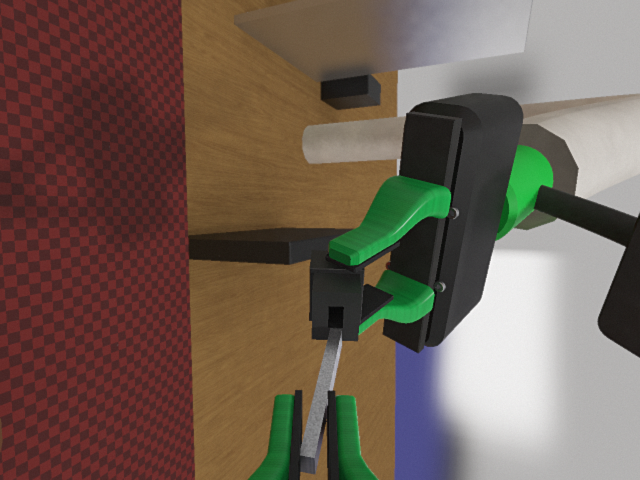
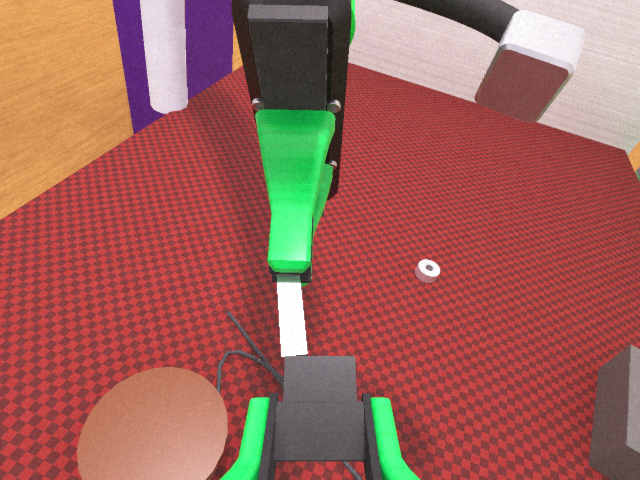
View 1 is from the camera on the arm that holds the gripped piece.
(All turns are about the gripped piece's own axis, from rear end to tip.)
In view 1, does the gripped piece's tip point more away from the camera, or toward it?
away
